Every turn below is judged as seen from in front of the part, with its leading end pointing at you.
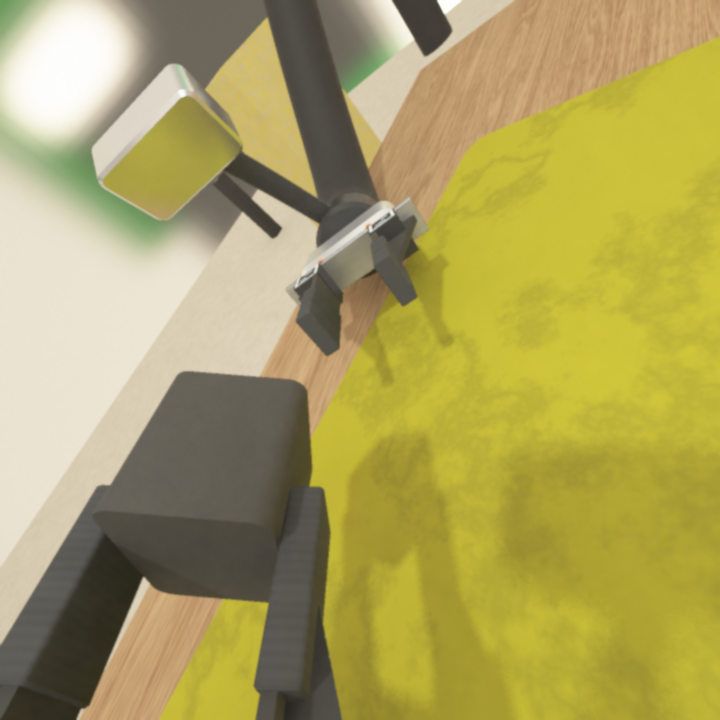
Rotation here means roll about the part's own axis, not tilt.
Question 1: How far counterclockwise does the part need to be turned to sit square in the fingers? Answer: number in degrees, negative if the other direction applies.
-4
